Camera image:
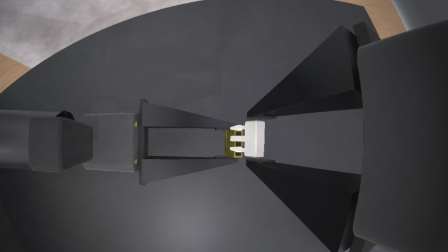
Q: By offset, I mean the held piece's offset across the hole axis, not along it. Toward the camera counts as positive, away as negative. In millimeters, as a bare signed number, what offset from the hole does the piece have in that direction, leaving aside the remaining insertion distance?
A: 7.2
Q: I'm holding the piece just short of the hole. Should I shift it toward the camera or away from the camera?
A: I should shift it away from the camera.
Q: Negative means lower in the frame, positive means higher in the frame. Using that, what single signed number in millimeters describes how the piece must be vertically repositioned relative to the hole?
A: -4.5 mm
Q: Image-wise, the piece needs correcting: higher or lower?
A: Lower
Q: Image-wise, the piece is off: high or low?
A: High
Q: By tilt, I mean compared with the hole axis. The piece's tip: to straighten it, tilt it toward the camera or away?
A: Away, by 10.0°.
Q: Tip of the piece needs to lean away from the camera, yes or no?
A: Yes
